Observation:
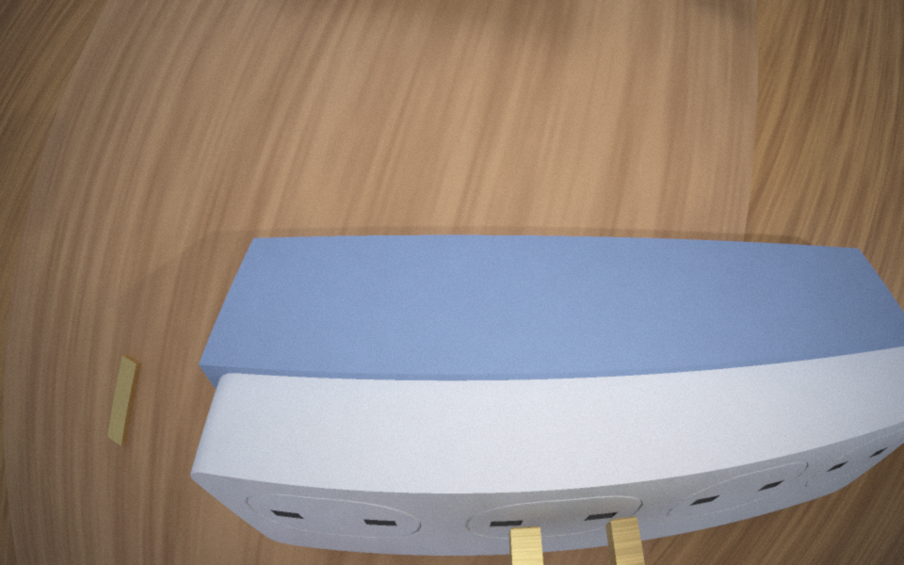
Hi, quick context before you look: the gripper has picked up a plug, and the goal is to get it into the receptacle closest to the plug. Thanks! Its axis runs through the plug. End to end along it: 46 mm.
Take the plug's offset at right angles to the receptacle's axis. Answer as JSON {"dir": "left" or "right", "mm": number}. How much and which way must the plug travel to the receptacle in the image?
{"dir": "left", "mm": 4.1}
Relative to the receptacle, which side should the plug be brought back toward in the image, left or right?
Left
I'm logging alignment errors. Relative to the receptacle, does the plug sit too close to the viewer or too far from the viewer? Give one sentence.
It sits too close to the viewer.
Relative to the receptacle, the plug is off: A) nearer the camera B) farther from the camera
A
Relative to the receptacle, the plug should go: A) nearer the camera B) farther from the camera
B
